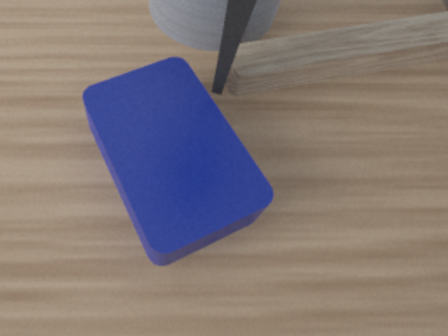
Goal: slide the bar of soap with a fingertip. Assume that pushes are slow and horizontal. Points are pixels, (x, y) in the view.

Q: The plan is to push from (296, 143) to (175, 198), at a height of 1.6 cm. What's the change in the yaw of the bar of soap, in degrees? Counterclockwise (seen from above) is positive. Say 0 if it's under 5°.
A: -38
